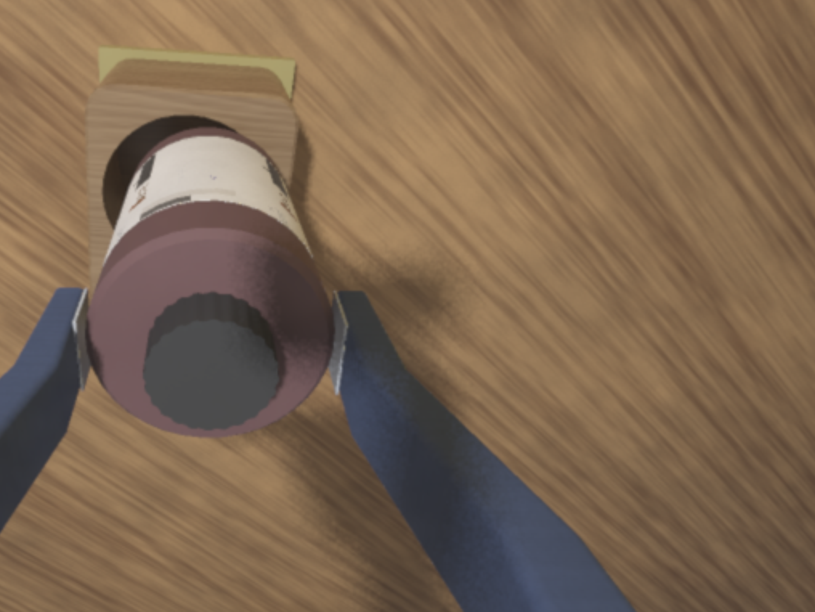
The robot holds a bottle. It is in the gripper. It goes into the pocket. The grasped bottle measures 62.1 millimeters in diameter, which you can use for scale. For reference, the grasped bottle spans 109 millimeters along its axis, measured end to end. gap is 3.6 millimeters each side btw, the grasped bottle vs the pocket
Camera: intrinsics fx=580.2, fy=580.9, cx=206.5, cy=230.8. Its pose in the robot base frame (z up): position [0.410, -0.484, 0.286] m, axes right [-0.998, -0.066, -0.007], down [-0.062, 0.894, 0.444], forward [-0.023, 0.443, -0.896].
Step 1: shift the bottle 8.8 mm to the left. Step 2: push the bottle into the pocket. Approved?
Not yet. Tilt the bottle's back end 2° further from the camera, pivoting on its leading end. Then make that move, and guide it straight in.

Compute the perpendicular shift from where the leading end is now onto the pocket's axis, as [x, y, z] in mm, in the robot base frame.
[8.8, 1.7, 0.0]

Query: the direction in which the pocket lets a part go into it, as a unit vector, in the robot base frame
[0.00, 0.00, -1.00]

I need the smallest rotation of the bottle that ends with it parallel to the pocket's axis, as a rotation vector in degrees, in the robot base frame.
[-2, 1, 0]
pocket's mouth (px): [185, 197]
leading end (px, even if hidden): [207, 203]
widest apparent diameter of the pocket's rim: 167 px
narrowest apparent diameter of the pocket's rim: 154 px
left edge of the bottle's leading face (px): [134, 199]
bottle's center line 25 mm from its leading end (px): [207, 228]
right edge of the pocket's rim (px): [269, 202]
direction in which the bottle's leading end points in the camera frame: [-0.01, -0.41, 0.91]
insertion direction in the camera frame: [0.01, -0.44, 0.90]
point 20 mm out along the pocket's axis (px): [183, 217]
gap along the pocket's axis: 8.7 mm
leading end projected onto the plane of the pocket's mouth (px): [207, 194]
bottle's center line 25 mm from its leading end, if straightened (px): [206, 230]
